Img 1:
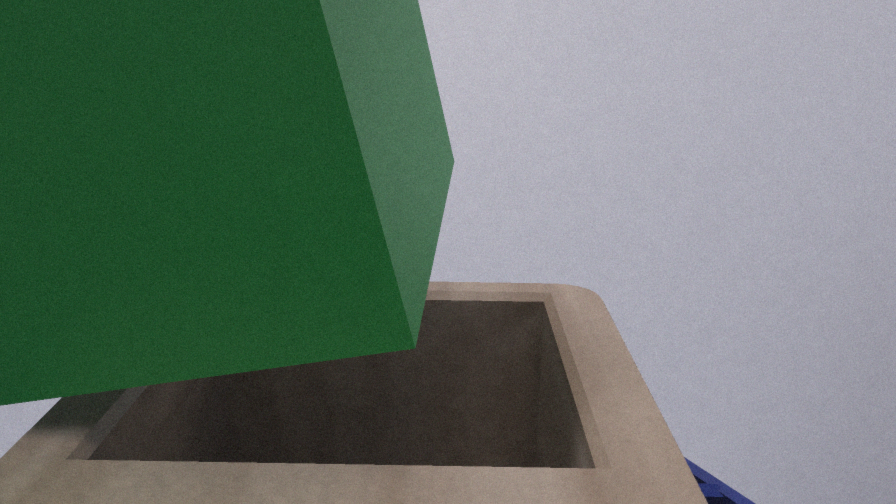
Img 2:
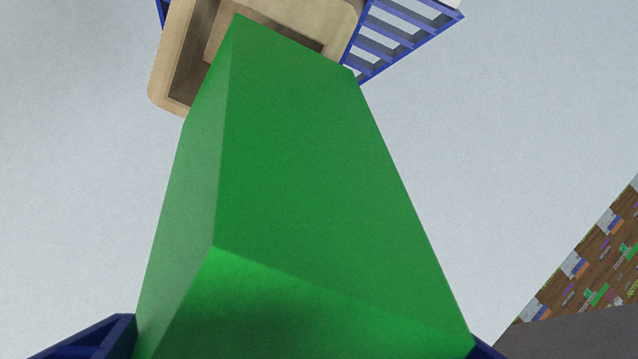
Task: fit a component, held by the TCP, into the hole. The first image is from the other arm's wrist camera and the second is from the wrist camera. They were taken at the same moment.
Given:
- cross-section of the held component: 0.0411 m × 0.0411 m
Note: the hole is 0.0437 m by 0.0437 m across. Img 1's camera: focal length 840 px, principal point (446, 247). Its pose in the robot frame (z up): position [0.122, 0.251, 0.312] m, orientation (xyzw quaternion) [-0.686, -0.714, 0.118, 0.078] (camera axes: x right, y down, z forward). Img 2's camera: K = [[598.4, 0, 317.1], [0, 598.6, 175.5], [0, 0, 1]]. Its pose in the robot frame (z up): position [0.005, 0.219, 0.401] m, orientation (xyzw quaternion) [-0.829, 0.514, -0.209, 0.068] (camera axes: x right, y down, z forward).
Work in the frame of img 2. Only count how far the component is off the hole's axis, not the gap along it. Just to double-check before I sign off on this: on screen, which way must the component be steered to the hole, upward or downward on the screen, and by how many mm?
Upward, 2.9 mm
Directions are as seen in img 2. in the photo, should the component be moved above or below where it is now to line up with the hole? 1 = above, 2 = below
1
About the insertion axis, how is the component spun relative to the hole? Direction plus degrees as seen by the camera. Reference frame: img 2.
CW 5°
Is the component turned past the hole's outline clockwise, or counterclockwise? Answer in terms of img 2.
clockwise
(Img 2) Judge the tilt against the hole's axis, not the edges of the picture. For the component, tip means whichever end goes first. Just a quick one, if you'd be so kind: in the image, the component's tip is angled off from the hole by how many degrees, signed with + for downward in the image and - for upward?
+4°
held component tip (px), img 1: (247, 265)
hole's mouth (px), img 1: (365, 356)
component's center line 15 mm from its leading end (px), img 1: (199, 130)
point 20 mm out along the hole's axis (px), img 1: (363, 176)
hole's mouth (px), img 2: (241, 73)
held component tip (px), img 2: (267, 97)
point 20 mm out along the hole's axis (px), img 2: (222, 98)
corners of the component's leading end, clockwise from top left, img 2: (235, 11), (352, 70), (293, 171), (183, 123)
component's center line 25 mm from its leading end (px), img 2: (268, 128)
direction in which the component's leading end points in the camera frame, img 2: [-0.09, -0.48, 0.87]
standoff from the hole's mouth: 0.0108 m
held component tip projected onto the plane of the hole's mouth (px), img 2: (275, 84)
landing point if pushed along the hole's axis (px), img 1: (252, 361)
